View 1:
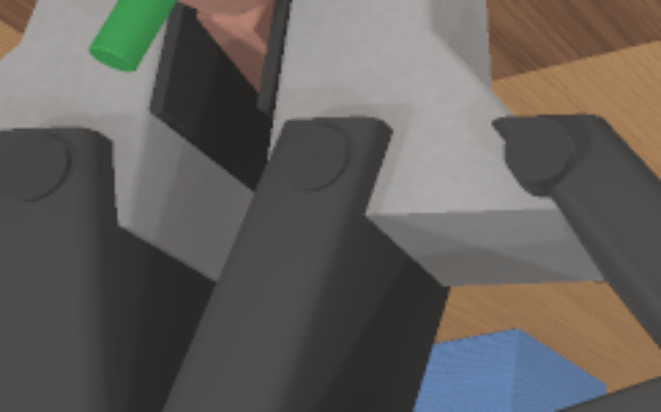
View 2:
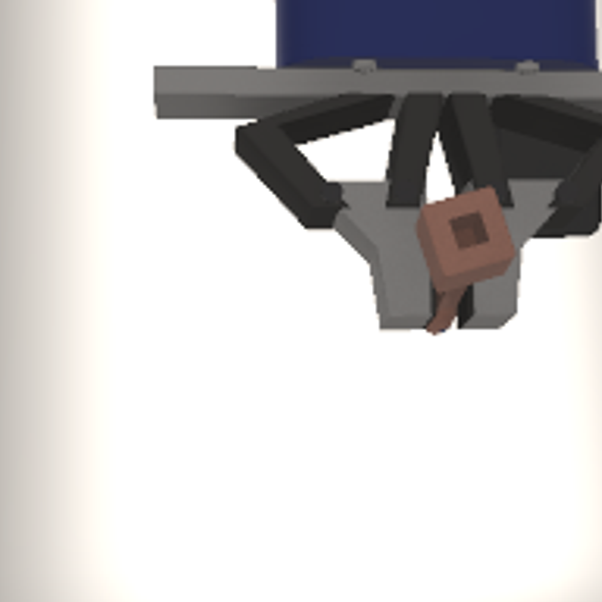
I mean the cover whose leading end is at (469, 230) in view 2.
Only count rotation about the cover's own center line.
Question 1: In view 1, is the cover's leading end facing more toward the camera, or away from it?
Away
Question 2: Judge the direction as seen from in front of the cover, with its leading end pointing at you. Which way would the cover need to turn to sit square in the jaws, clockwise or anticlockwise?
Clockwise
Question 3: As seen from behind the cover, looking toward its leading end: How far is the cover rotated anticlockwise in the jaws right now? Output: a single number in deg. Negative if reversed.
-16
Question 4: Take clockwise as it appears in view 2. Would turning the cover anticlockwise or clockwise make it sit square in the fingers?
Clockwise
